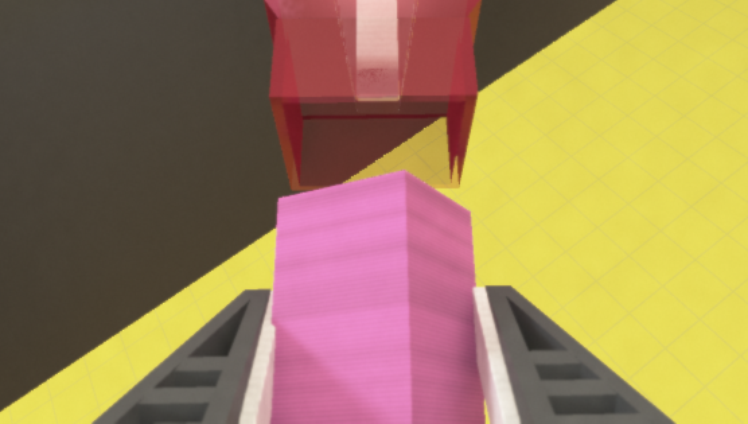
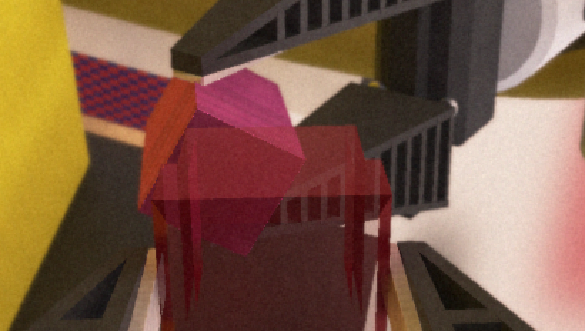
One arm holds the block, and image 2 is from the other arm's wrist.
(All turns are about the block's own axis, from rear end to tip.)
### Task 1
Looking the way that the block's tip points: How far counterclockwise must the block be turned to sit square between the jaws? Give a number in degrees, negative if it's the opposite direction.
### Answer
-31
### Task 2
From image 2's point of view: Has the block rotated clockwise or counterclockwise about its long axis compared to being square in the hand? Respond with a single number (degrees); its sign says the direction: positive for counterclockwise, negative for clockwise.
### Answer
-31
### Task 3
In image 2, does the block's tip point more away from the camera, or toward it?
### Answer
Toward
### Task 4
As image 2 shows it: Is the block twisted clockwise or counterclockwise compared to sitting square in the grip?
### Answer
Clockwise
